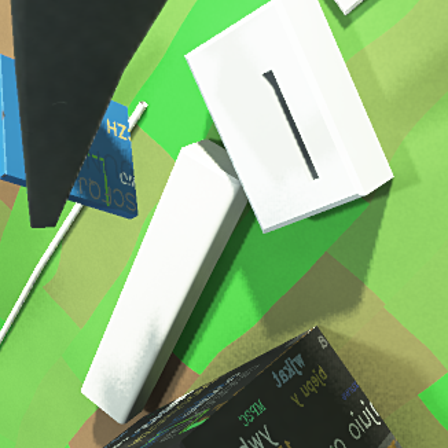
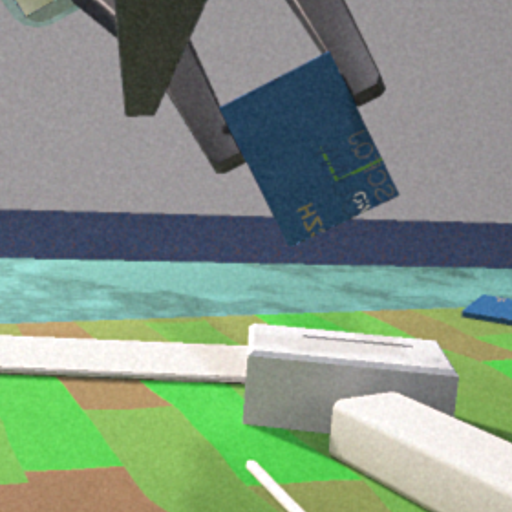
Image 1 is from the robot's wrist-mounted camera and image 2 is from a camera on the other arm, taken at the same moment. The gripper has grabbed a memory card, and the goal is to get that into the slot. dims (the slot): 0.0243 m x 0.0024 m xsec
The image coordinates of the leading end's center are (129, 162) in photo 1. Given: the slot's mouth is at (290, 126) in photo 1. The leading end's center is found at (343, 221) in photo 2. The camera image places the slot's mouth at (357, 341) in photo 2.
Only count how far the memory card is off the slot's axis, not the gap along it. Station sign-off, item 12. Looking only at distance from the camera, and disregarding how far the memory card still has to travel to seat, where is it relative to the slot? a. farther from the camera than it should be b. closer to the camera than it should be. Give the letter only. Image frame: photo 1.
a
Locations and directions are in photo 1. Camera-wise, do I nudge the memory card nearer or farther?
nearer
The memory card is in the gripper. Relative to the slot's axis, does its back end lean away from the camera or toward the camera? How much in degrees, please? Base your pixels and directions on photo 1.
3° away
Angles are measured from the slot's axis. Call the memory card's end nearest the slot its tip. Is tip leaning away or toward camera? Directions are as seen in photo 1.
toward
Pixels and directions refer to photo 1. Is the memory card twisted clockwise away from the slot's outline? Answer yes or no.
No
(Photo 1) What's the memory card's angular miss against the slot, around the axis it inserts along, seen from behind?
2 degrees counterclockwise
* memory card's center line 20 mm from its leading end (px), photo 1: (51, 134)
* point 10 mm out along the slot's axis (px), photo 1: (267, 136)
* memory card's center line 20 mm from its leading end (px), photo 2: (299, 133)
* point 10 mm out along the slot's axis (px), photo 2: (362, 298)
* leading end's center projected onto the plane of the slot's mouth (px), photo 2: (330, 361)
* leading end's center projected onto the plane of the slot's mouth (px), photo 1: (206, 131)
